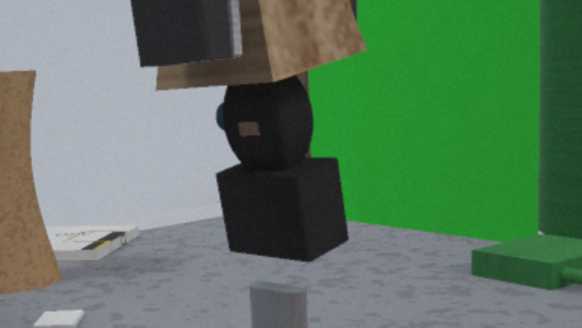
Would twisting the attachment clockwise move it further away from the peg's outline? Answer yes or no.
Yes
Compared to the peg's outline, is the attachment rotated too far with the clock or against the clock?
with
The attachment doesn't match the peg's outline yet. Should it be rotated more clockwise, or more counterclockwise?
It should be rotated more counterclockwise.
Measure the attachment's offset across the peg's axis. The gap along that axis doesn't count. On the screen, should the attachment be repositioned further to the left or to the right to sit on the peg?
It should be repositioned further to the left.
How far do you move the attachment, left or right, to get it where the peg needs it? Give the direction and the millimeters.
3 mm left
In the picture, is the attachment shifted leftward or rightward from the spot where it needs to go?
It's shifted rightward.
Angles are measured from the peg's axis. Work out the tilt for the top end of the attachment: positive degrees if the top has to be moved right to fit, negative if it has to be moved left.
+6°
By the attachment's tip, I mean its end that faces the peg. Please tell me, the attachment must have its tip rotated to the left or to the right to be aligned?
To the left.
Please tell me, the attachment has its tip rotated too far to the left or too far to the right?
Too far to the right.
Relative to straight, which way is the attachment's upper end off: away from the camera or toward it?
Its upper end is off toward the camera.
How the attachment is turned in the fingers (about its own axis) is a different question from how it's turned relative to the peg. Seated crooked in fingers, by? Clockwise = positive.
+4°
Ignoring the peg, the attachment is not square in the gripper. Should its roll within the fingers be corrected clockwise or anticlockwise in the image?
Anticlockwise
